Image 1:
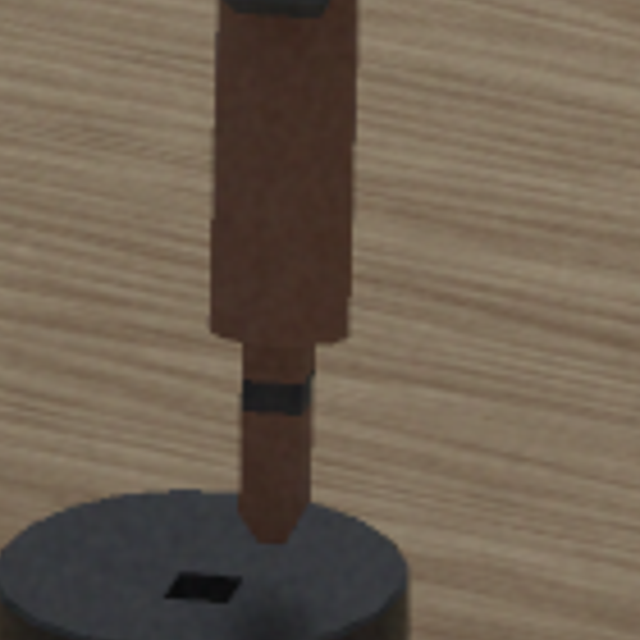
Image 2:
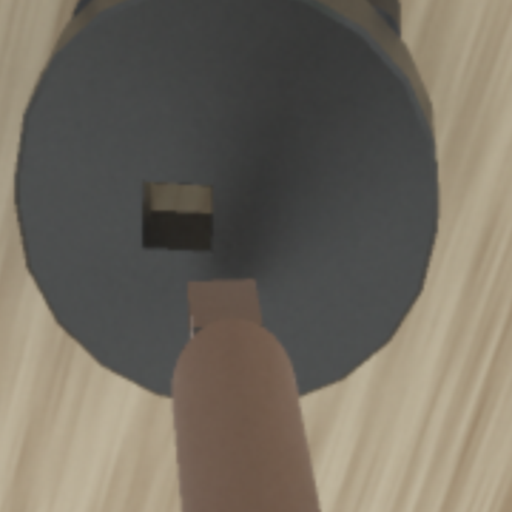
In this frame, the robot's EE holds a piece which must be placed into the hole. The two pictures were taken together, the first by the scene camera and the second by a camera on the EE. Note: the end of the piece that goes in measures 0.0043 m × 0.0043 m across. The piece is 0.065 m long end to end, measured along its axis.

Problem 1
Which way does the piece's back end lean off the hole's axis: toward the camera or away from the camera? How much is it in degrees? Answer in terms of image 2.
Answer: toward, 1 deg
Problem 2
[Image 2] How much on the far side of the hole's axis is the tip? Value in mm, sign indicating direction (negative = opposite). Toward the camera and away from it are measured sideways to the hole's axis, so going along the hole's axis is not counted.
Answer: 3.7
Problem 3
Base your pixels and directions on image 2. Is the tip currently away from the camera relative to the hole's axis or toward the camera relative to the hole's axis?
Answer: away
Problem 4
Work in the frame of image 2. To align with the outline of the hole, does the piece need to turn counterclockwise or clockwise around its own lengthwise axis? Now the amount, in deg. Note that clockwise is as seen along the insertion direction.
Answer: clockwise, 4 deg
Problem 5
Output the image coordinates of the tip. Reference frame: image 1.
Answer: (273, 540)
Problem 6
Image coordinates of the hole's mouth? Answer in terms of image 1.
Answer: (203, 587)
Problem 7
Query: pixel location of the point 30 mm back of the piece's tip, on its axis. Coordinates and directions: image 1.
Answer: (284, 128)
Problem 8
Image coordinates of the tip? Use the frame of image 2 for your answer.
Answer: (220, 297)
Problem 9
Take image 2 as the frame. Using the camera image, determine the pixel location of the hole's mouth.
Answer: (177, 217)
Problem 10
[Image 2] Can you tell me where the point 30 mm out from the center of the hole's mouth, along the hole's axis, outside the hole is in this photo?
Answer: (137, 412)
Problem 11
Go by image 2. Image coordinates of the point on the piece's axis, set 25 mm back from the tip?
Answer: (244, 466)
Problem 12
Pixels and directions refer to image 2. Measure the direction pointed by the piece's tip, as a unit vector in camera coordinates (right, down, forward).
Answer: [-0.11, -0.53, 0.84]
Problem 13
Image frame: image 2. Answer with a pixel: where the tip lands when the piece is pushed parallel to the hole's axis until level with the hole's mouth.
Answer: (222, 281)
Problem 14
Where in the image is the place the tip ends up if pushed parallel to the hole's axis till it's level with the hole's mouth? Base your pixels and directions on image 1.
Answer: (273, 575)
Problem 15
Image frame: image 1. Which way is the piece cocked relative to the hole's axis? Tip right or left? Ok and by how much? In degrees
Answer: left, 1 deg
